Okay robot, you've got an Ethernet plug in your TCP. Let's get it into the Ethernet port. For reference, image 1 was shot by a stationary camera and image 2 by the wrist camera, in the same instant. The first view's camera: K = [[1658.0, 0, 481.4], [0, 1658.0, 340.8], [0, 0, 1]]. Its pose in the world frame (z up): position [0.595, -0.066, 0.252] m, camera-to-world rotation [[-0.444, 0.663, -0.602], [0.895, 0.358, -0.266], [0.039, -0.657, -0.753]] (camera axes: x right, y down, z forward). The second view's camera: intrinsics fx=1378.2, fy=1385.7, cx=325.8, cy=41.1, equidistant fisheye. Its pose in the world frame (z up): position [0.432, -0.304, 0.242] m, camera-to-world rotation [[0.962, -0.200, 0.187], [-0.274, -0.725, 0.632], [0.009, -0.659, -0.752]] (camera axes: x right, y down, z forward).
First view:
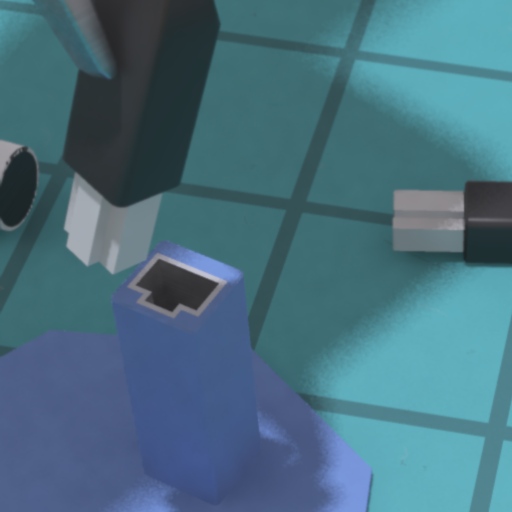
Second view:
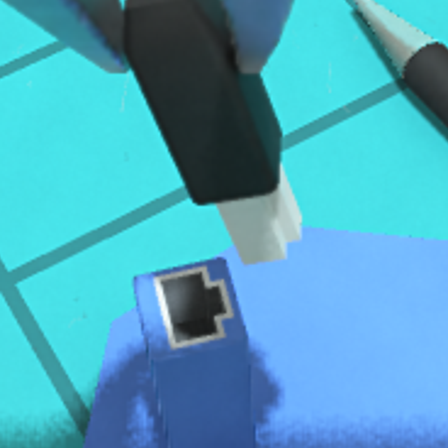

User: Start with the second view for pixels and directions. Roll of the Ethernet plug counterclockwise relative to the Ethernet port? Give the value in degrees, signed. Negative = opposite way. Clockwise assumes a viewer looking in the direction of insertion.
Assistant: -16
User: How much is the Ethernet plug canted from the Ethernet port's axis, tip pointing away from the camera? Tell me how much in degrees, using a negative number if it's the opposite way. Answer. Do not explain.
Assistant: -10
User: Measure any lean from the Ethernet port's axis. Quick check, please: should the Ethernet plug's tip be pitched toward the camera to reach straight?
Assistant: No
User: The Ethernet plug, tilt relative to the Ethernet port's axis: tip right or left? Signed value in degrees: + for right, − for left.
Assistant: 14
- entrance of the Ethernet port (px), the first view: (177, 284)
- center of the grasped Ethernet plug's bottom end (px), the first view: (104, 245)
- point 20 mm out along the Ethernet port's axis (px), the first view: (165, 198)
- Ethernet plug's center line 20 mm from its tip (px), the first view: (127, 145)
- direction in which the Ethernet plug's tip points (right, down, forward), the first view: [-0.31, 0.69, 0.65]
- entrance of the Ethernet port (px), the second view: (188, 307)
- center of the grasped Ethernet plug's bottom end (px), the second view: (266, 234)
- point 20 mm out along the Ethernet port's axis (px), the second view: (179, 240)
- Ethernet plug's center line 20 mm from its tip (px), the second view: (228, 143)
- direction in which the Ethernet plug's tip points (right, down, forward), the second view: [0.24, 0.74, 0.63]
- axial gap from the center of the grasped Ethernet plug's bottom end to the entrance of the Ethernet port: 20 mm
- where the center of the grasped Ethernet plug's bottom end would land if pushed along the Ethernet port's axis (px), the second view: (269, 301)
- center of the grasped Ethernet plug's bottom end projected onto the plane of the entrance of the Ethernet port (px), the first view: (120, 330)
